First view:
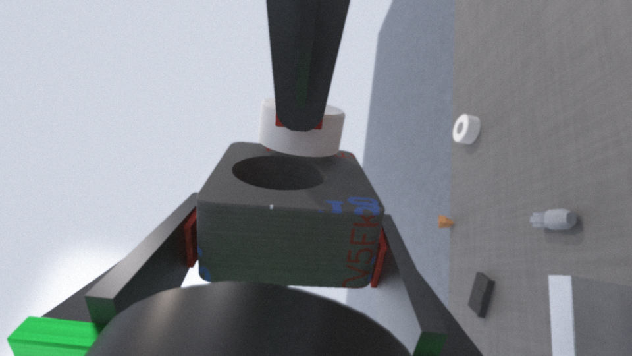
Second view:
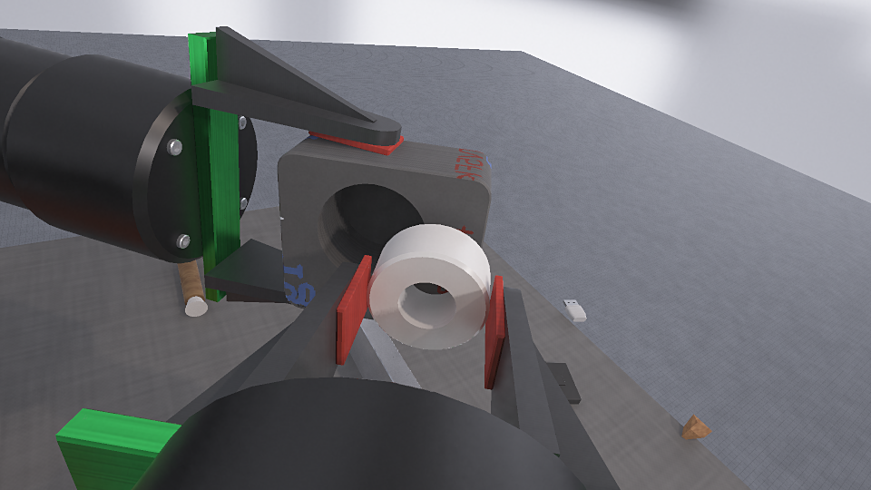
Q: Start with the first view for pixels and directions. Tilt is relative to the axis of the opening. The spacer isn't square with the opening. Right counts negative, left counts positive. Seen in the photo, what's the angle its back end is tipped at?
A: -3°
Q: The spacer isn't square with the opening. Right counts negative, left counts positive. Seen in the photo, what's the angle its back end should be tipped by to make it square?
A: 3°
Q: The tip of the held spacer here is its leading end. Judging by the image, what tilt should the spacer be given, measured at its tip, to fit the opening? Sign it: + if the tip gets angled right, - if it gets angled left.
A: 3°
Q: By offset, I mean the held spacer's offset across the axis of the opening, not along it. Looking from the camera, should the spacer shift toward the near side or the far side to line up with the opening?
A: Near side
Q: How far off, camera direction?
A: 20.7 mm too far from the camera.
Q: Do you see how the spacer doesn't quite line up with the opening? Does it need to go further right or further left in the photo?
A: It needs to go further left.
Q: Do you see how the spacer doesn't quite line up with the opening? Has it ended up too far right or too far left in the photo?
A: It's ended up too far right.
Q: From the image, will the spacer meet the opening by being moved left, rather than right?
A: Yes
